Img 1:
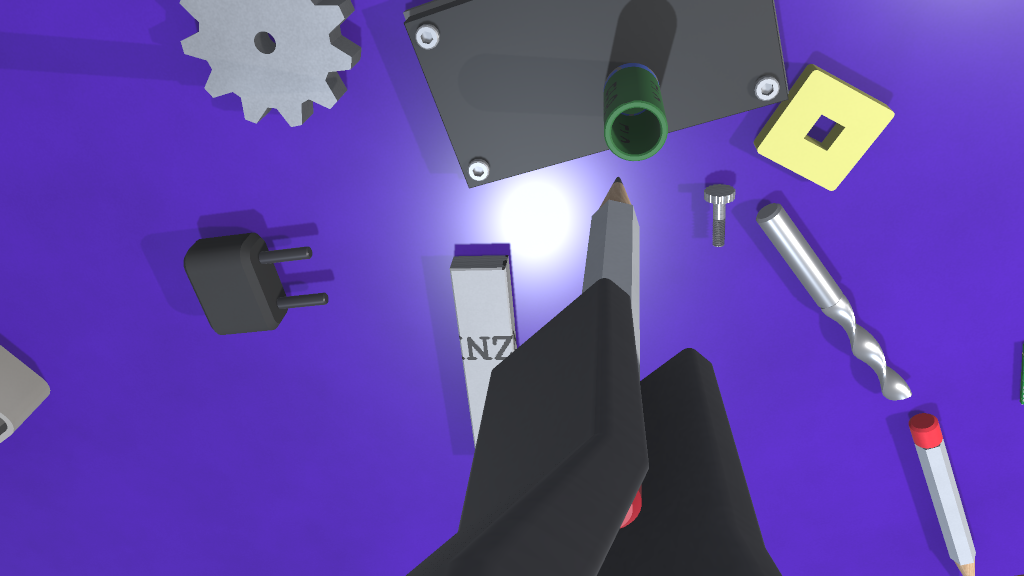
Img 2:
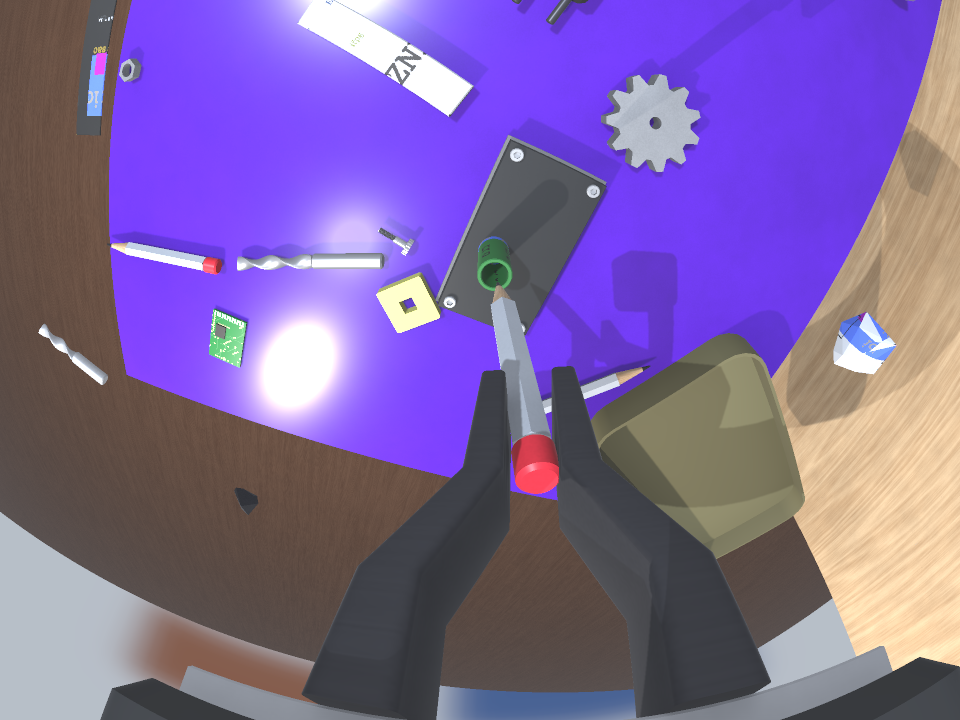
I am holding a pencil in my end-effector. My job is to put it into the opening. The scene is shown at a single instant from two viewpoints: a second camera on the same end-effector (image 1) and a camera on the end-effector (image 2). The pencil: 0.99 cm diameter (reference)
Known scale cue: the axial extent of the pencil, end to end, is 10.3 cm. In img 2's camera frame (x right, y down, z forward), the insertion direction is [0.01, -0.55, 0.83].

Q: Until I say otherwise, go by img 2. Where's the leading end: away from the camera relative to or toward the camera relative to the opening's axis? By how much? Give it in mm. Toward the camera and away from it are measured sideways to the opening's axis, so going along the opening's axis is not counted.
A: Toward, 6 mm
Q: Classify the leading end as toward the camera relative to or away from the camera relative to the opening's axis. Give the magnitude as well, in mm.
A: Toward, 6 mm
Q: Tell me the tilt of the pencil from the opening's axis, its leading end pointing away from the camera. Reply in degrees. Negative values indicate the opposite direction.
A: 0.1
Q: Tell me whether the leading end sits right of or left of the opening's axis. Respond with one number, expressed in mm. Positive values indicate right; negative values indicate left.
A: 1
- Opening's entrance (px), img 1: x=635, y=132
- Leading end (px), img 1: x=618, y=178
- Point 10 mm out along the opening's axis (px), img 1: x=637, y=146
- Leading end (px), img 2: x=497, y=283
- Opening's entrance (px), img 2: x=494, y=275
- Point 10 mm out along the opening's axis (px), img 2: x=495, y=284
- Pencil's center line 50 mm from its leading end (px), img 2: x=511, y=348
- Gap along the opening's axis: 22 mm
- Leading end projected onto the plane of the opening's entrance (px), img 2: x=496, y=263
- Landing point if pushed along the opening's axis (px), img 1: x=616, y=144
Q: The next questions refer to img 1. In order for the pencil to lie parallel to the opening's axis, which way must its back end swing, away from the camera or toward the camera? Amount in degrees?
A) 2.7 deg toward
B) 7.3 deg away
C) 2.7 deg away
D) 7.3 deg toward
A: C
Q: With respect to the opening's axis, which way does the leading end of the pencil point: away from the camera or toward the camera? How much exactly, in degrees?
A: Away, 2.7 deg
